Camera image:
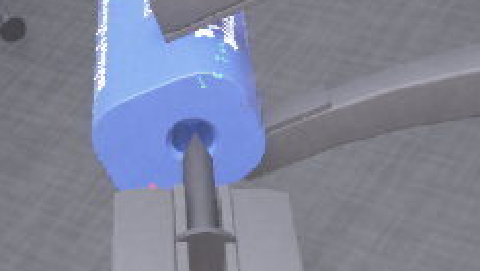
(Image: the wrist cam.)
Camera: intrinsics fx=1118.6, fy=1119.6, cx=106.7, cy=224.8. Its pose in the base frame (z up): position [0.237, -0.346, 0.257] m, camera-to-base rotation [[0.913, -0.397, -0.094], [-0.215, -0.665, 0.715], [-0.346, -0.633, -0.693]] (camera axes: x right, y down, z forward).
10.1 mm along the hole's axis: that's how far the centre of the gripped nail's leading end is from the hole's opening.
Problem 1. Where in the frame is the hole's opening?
[192, 140]
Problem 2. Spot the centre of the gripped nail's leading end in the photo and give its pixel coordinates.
[195, 135]
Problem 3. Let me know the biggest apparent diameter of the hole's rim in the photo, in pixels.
43 px
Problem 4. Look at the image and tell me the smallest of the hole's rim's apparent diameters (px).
36 px
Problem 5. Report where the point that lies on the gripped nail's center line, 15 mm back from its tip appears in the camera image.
[199, 199]
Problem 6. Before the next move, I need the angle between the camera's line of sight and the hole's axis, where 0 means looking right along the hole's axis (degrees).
34°
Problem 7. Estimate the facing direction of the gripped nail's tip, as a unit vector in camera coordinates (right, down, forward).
[0.02, -0.61, 0.79]
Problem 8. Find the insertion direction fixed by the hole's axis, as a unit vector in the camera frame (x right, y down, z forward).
[0.02, -0.61, 0.79]
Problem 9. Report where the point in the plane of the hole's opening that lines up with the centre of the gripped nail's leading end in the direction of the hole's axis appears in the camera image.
[192, 96]
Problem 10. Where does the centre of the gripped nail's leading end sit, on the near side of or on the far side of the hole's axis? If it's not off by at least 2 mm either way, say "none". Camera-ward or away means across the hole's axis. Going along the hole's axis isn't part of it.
near side
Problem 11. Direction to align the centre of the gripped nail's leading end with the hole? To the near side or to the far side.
far side
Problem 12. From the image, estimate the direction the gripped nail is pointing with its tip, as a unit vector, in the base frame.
[0.19, 0.97, -0.17]
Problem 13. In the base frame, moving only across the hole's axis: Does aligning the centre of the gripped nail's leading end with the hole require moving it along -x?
yes
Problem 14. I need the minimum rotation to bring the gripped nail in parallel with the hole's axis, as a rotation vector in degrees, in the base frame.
[0, 0, 0]
